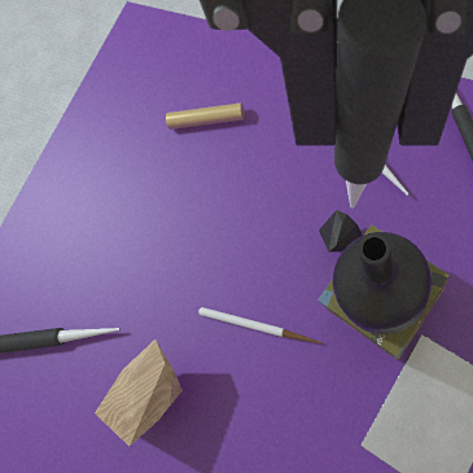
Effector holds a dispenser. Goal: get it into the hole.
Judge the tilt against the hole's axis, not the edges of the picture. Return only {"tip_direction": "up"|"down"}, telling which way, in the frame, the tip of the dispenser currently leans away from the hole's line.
{"tip_direction": "up"}
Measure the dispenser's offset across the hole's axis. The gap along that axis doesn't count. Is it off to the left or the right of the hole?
left
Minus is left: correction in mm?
4.5 mm
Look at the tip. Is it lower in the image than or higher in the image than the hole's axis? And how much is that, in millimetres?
0.7 mm lower
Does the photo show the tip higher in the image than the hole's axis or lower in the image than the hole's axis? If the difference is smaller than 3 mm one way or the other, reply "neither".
neither
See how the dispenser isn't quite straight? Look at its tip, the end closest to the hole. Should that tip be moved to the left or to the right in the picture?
Right
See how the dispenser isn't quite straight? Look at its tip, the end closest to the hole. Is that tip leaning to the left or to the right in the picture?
Left
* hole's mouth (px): (374, 248)
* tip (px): (352, 205)
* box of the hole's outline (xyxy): [362, 237, 386, 260]
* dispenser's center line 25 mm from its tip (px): (355, 187)
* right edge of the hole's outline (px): (386, 248)
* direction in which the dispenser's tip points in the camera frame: [-0.05, 0.30, 0.95]
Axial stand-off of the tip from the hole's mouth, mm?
Can't tell exactly from nearly end-on: about 61 to 90 mm. A side view would help.
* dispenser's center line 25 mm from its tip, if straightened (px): (345, 182)
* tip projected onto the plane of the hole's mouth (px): (365, 250)
